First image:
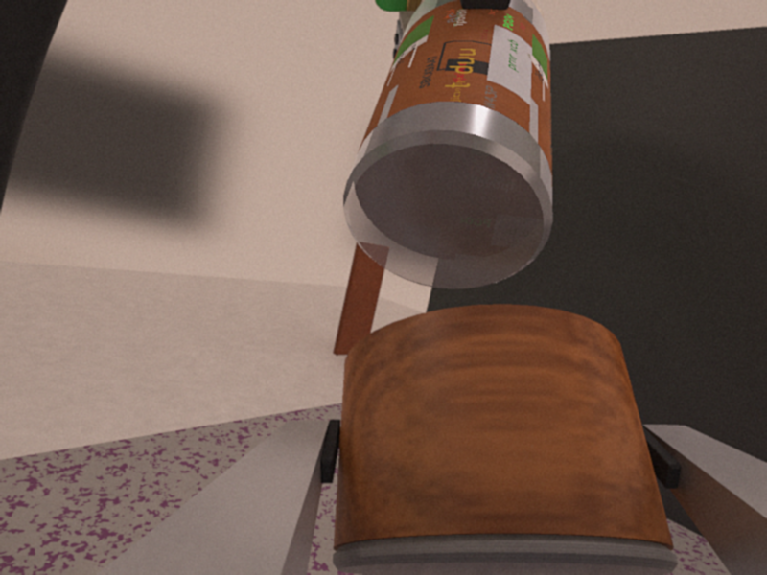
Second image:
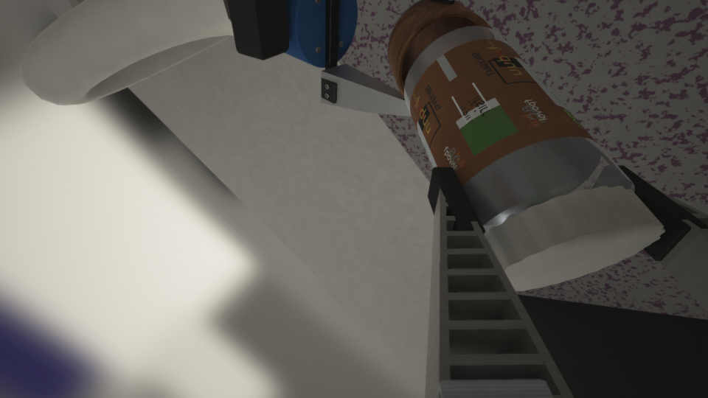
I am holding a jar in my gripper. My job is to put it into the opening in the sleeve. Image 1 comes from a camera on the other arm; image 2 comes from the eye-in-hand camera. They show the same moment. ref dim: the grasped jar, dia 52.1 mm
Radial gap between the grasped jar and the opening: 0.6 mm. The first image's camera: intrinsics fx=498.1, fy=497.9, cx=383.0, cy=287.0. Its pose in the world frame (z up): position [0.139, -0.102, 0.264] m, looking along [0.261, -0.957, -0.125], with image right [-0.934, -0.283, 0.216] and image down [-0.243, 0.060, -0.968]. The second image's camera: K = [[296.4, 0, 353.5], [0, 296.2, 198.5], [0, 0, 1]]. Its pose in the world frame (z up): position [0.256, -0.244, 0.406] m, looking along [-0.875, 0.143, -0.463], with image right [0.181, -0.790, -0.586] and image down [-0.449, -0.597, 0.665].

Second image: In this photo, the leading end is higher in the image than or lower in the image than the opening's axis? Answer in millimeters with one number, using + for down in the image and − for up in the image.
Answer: -8

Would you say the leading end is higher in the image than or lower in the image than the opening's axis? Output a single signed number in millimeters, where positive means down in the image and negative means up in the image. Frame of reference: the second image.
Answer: -8

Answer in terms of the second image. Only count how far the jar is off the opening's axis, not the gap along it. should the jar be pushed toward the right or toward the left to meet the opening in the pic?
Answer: toward the right

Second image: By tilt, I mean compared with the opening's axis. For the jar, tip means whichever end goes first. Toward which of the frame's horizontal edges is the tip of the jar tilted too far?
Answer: Toward the top edge

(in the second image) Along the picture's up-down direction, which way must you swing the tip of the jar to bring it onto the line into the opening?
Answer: Downward
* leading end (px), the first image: [442, 226]
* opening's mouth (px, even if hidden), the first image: [477, 371]
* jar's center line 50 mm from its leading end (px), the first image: [462, 116]
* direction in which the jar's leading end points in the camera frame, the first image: [-0.20, 0.76, -0.62]
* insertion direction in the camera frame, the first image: [-0.01, 0.84, -0.53]
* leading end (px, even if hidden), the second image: [453, 78]
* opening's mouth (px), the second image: [445, 67]
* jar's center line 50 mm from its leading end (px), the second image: [496, 148]
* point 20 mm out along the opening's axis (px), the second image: [455, 80]
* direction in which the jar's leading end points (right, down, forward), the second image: [-0.17, -0.81, 0.56]
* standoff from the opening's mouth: 35 mm
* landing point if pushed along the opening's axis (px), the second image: [435, 54]
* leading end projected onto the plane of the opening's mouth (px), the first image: [450, 355]
